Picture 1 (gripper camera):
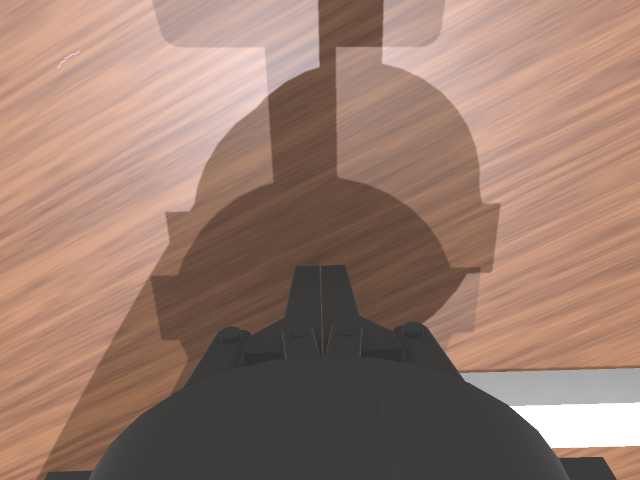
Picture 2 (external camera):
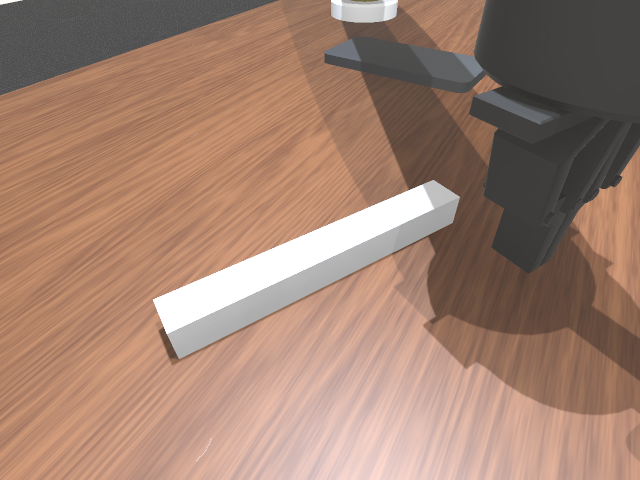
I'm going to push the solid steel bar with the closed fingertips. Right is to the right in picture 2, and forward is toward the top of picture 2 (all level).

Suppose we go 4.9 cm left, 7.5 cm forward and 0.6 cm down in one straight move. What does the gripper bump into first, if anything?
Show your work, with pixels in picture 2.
Path of the gripper's tip: (519, 253) to (384, 173)
Height above the table: 1.3 cm to 0.6 cm
After 3.1 cm, a finger hits the solid steel bar at (452, 199).
Answer: The solid steel bar
